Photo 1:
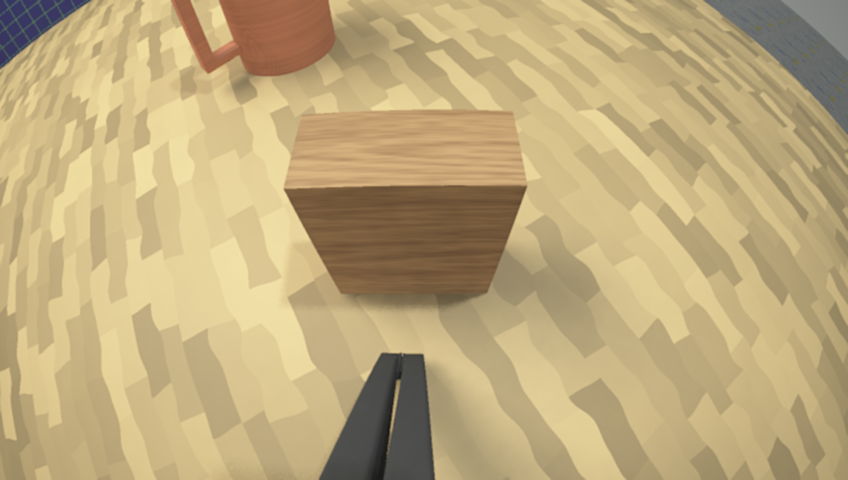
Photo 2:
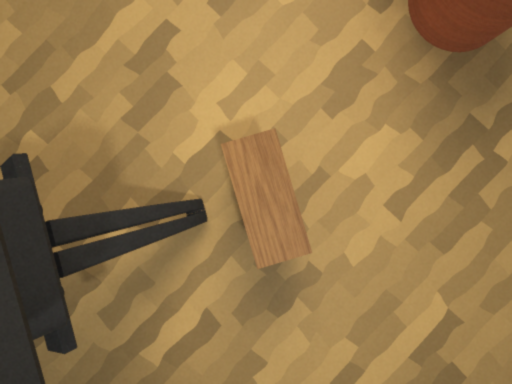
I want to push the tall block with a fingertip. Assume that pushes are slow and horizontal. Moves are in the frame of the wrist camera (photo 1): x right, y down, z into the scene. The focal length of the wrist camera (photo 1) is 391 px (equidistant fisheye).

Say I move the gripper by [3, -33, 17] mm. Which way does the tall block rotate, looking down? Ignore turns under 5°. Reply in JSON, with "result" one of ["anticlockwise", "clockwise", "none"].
{"result": "none"}

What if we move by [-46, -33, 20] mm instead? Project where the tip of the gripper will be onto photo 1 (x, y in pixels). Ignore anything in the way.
[298, 267]

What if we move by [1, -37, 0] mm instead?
[404, 259]
